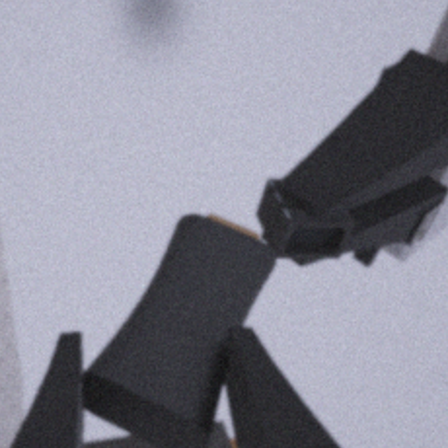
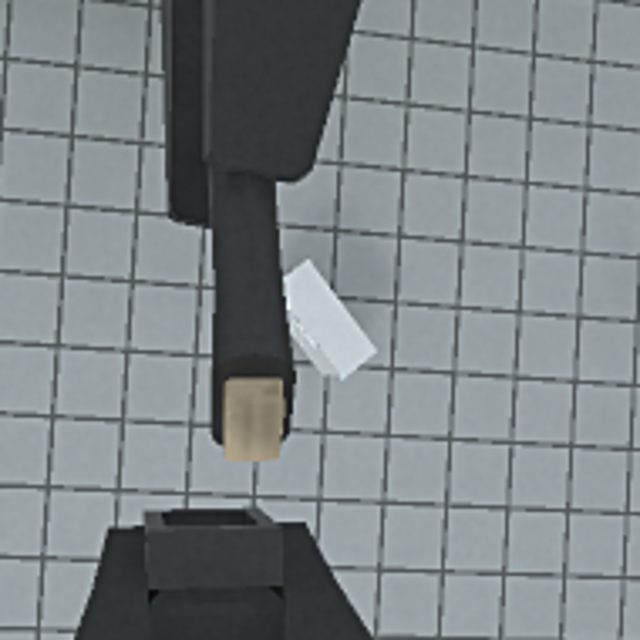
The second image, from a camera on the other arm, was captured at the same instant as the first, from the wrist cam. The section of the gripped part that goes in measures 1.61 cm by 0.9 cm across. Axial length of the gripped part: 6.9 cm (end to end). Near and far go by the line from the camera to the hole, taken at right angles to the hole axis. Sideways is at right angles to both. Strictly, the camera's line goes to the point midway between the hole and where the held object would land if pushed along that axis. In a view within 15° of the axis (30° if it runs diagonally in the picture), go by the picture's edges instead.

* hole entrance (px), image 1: [315, 241]
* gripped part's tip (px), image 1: [230, 234]
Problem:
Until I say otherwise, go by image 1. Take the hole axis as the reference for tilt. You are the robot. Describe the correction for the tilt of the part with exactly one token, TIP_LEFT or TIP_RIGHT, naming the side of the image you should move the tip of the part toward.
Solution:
TIP_LEFT
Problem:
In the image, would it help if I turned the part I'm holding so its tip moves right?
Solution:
No
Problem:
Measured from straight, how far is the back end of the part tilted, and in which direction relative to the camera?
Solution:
20.5°, toward the camera
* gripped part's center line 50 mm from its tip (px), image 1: [171, 353]
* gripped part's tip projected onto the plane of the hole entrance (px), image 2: [254, 493]
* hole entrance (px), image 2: [207, 517]
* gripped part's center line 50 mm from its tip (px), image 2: [242, 194]
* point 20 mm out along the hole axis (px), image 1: [339, 287]
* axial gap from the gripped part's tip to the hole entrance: 8.5 mm
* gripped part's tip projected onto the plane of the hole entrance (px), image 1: [222, 215]
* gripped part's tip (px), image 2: [253, 437]
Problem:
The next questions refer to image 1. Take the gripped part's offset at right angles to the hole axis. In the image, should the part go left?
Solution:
No
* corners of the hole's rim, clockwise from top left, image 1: [293, 227], [348, 228], [335, 254], [283, 254]
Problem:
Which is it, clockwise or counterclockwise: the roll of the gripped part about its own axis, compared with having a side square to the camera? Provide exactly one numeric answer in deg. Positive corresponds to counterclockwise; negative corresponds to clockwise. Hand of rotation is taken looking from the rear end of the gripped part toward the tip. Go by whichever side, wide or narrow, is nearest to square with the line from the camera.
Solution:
3.3
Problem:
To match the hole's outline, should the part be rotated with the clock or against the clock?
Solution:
against
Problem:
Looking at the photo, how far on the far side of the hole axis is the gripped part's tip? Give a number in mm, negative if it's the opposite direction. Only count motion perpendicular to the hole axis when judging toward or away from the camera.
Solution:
-26.6
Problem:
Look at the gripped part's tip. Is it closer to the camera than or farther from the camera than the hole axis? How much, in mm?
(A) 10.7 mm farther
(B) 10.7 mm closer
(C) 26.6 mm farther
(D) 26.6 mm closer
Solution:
D
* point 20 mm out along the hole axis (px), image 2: [204, 357]
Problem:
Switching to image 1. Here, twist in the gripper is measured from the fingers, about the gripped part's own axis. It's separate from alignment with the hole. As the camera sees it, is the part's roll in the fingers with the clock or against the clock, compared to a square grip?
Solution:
with the clock
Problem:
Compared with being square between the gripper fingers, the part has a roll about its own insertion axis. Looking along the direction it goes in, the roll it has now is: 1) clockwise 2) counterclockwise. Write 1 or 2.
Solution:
1
